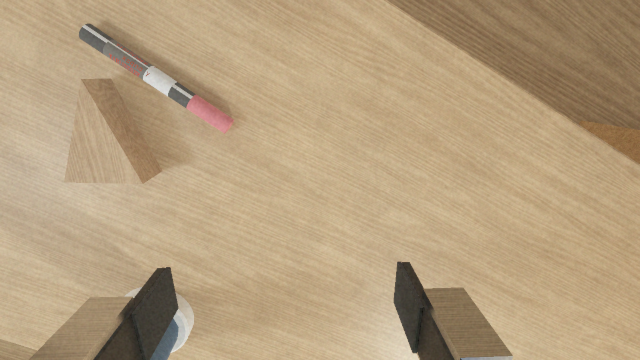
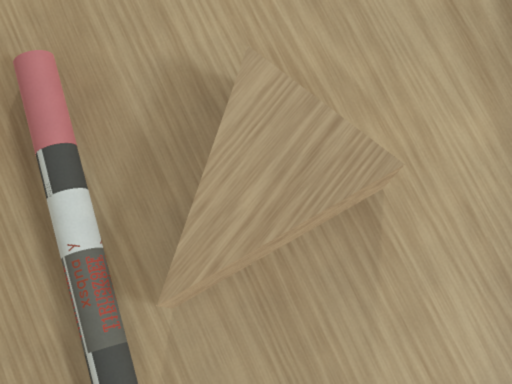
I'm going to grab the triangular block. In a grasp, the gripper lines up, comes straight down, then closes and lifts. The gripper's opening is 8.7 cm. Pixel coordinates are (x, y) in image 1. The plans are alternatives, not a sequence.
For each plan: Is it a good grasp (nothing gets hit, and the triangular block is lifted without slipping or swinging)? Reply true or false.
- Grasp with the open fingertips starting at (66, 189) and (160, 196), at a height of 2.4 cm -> false
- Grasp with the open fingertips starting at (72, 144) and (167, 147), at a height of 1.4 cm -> true
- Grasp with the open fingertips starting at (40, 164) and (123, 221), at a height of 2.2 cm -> false
